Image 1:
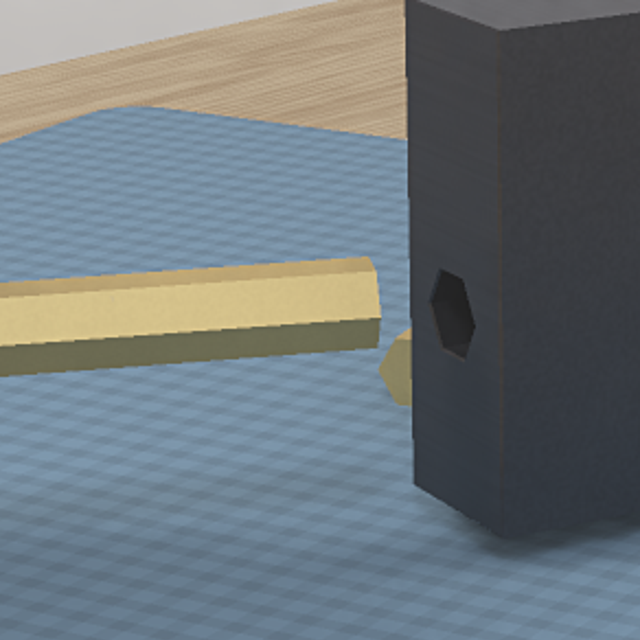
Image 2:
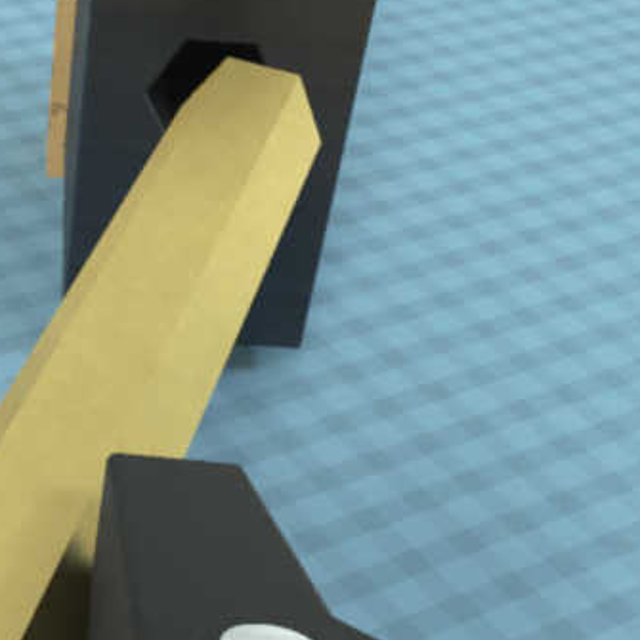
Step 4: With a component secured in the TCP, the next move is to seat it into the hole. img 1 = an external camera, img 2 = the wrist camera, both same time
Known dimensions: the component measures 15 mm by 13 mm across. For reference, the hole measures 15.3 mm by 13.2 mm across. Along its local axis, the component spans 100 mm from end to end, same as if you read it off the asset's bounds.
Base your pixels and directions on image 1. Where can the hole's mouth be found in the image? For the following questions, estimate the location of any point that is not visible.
(451, 314)
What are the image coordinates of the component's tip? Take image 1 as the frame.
(373, 302)
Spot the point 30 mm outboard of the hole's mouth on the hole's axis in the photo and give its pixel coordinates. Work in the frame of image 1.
(286, 342)
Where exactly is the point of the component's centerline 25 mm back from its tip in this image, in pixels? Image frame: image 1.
(218, 313)
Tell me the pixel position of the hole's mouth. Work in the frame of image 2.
(213, 99)
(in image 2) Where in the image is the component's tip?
(250, 124)
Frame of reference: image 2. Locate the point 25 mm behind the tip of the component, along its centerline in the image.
(188, 242)
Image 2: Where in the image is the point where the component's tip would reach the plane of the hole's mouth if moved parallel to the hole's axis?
(238, 59)
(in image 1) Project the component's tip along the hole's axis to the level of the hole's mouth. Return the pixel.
(457, 288)
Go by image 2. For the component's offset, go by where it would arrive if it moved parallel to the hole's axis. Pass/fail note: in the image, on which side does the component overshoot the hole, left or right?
Right
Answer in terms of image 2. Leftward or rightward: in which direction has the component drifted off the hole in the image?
Rightward
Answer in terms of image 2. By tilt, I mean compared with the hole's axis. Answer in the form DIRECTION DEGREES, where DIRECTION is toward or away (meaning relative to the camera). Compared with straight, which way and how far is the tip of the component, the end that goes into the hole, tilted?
away 5.0
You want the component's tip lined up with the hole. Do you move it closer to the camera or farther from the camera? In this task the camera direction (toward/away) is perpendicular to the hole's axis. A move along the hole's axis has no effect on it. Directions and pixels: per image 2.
farther
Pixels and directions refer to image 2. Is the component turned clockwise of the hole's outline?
Yes.
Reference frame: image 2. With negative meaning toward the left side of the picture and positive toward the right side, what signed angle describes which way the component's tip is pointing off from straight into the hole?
+17.5°
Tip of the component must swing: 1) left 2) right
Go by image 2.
1
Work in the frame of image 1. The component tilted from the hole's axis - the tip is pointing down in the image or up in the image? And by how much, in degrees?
5.1° down
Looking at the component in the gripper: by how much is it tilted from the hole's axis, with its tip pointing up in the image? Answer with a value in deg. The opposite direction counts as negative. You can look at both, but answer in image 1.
-5.1
